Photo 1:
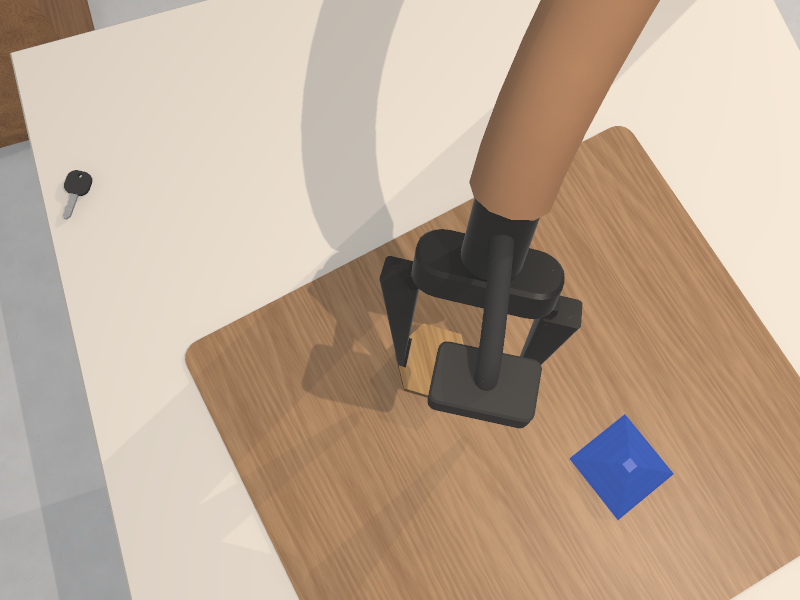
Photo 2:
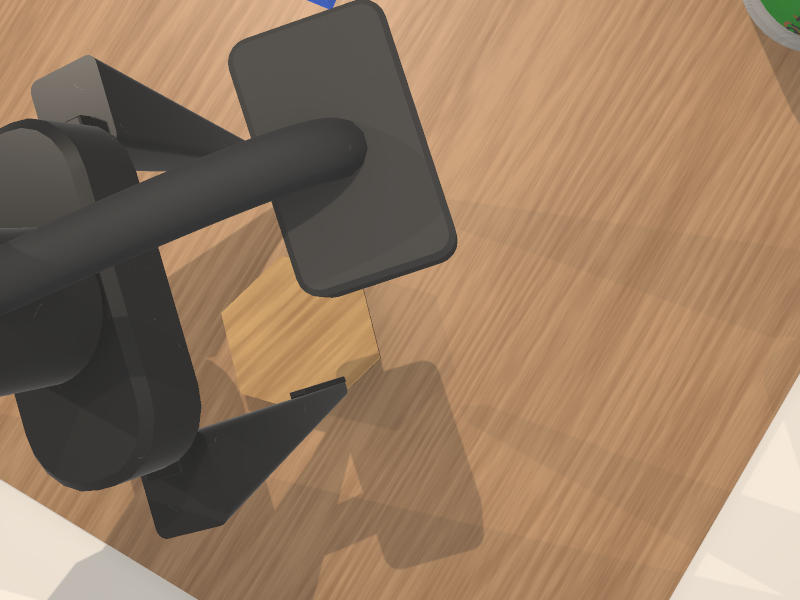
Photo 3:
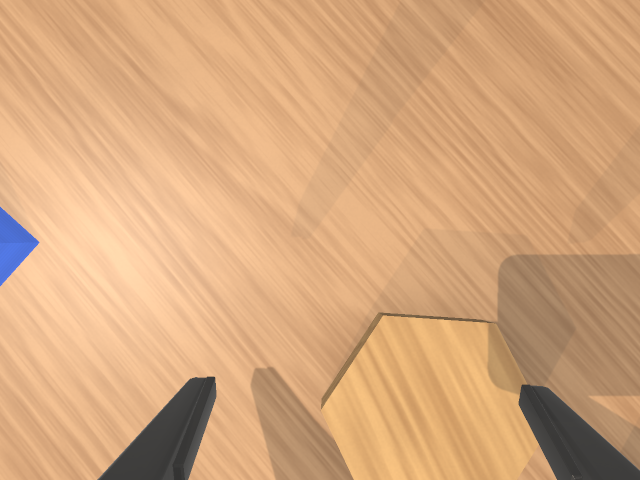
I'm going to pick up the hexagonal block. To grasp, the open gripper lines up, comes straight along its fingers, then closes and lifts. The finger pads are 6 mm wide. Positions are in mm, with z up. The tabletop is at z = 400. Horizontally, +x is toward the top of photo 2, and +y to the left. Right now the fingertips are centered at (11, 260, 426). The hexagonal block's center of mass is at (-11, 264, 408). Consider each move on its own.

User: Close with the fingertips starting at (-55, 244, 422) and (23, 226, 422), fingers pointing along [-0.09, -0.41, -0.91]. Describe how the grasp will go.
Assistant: The fingers miss it, and close on air.

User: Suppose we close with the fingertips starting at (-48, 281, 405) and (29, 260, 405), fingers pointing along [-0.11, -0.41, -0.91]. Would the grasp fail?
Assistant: No.

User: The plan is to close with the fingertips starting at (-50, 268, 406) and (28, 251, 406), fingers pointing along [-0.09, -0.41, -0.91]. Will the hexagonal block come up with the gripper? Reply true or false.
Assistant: true

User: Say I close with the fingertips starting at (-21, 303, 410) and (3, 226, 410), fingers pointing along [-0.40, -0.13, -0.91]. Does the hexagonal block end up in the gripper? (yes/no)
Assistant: yes

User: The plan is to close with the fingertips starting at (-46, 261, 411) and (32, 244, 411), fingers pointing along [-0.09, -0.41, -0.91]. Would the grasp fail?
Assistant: No.

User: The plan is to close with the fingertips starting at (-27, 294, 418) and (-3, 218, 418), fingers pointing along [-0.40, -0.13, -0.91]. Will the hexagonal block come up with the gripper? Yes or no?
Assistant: No

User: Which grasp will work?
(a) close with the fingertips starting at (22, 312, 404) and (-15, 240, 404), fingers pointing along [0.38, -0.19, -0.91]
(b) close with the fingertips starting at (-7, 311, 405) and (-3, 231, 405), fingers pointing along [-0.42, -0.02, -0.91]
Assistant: (b)

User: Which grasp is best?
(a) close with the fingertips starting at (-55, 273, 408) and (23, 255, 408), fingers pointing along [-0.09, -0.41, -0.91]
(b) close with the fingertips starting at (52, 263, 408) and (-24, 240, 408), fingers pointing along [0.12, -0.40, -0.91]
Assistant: (a)
